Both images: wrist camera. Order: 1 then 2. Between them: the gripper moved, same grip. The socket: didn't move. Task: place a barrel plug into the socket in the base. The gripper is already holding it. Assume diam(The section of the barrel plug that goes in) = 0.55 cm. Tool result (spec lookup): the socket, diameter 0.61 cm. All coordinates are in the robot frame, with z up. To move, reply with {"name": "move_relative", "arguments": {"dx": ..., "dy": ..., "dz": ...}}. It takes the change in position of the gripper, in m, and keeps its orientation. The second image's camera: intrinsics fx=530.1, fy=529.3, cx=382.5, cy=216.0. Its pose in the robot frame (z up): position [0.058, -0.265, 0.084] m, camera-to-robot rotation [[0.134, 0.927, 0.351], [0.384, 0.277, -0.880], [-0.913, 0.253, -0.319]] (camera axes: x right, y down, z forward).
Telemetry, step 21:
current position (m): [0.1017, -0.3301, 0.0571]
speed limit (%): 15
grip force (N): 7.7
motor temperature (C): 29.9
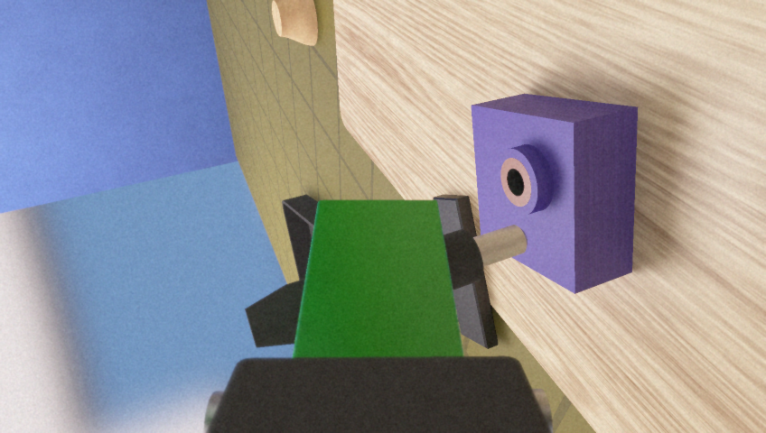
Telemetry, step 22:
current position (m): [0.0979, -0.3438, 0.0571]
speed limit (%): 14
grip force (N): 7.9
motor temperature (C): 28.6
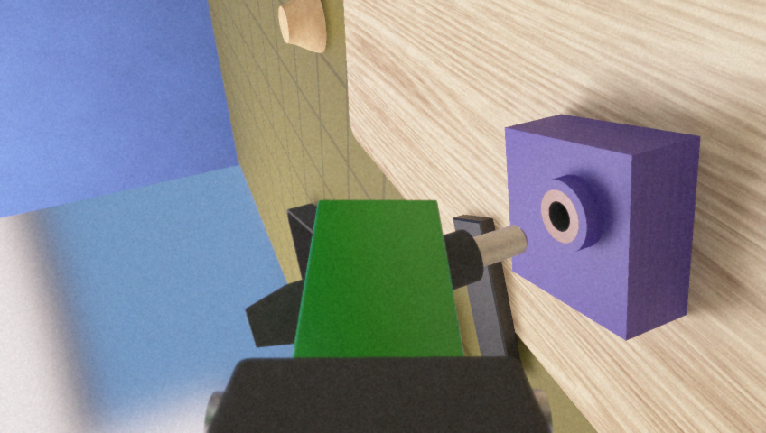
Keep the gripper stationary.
{"name": "move_relative", "arguments": {"dx": 0.0000, "dy": 0.0000, "dz": 0.0000}}
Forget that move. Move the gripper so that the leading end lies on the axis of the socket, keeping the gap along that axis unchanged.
{"name": "move_relative", "arguments": {"dx": -0.0003, "dy": -0.0029, "dz": 0.0000}}
